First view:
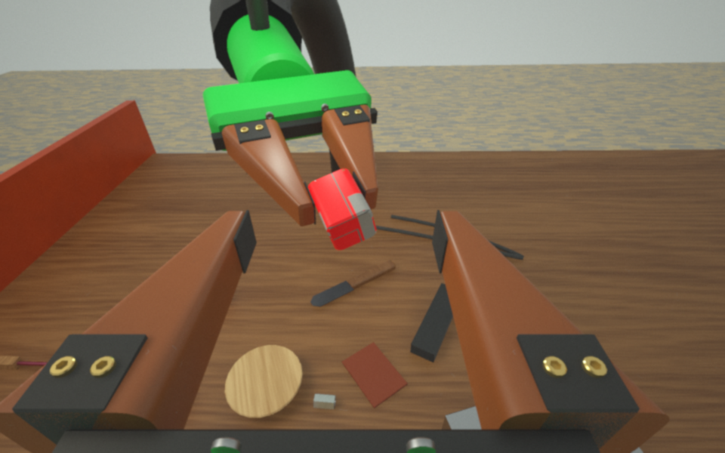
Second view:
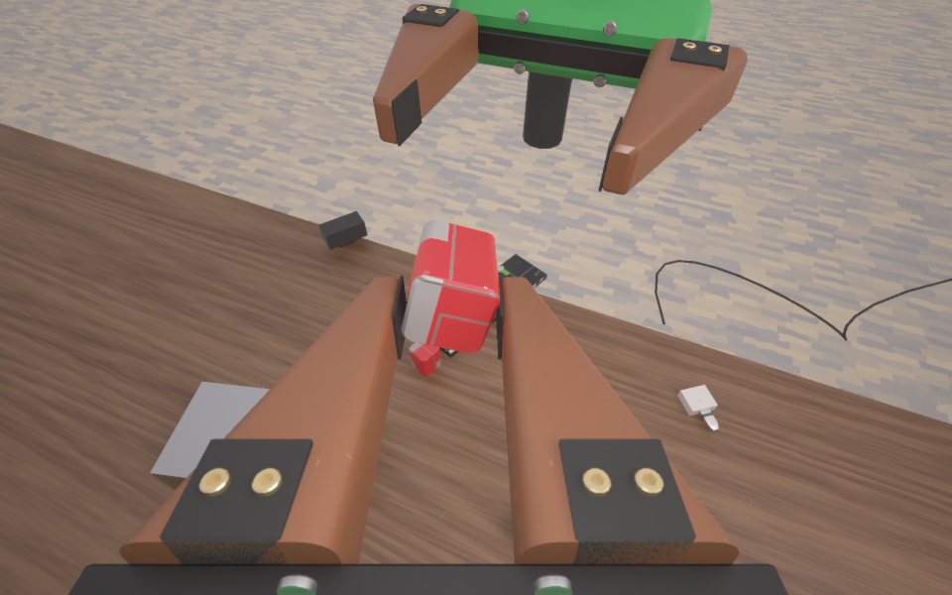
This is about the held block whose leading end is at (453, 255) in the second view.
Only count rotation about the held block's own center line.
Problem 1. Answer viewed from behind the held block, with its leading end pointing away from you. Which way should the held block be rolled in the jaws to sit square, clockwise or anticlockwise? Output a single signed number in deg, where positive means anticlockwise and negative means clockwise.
16

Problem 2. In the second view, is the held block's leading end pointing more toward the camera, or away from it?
away
